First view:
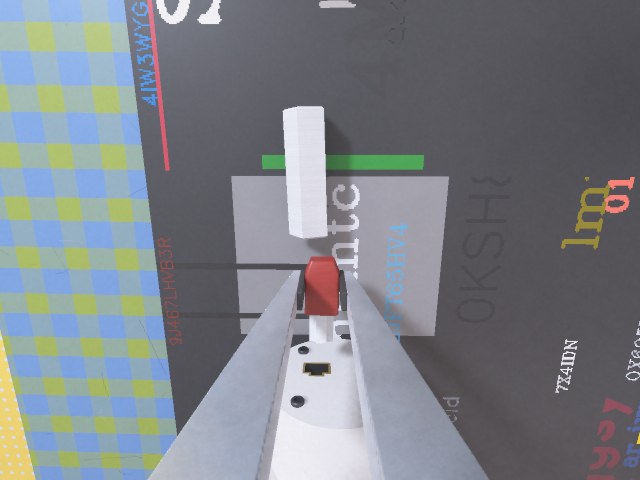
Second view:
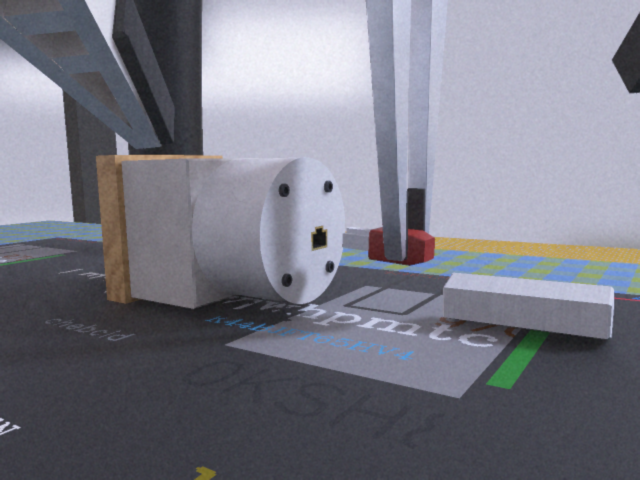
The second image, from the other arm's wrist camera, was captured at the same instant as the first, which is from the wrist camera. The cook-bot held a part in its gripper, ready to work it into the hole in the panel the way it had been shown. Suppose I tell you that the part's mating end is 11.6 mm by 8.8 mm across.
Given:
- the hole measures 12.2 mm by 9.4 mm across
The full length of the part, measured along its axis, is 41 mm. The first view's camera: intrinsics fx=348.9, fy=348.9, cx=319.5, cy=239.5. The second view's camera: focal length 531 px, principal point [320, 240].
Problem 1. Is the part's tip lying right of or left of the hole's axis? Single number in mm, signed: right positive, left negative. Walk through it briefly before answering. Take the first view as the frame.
Tip at [321, 338], hole at [316, 367]
Gap along the axis ≈ 18.1 mm
Pushed straight in, it lands at [320, 370]
Its miss has a component of 4.0 px right
Scale that way ≈ 1.94 px/mm
Offset = 4.0 / 1.94 = 2.1 mm
Answer: 2.1

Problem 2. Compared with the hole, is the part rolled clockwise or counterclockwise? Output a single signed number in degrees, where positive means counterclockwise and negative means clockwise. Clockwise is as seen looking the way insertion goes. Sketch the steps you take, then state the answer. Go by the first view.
Across its tip, its midline runs from [309, 338] to [332, 338]
Matched to the hole, that would run from [309, 338] to [332, 338]
So it's rolled about 0°
Answer: 0

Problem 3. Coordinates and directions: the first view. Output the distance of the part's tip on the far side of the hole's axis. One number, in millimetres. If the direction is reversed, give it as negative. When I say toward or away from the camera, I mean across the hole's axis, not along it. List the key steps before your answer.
The first view: tip at [321, 338], hole at [316, 367]
The second view: tip at [348, 238], hole at [319, 239]
Let g be the gap along the axis, d the offset away from the first view's camera, and s the offset to the right in the first view
s ≈ 2.1 mm
In the first view it looks 13.8 mm out along the axis: 0.82 g + 0.57 d = 13.8
In the second view it looks -1.6 mm across the axis (down is positive): 0.98 d + 0.18 s = -1.6
Solving: g = 18.2 mm, d = -2.0 mm
Answer: -2.0

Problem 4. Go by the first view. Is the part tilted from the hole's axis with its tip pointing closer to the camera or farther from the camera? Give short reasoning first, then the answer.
If it were straight, the part would be seen about 60° from end-on
It's seen about 63° from end-on
Its back end leans 63 - 60 = 3° farther from the camera, so its tip points closer to the camera
Answer: closer
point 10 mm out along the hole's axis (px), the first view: [316, 350]
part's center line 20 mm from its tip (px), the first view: [321, 300]
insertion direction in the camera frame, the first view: [-0.01, 0.97, 0.25]
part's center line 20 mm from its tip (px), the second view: [386, 243]
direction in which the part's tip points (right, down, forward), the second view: [-0.83, -0.12, 0.55]
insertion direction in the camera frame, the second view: [-0.83, -0.06, 0.55]
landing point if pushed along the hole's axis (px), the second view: [317, 236]
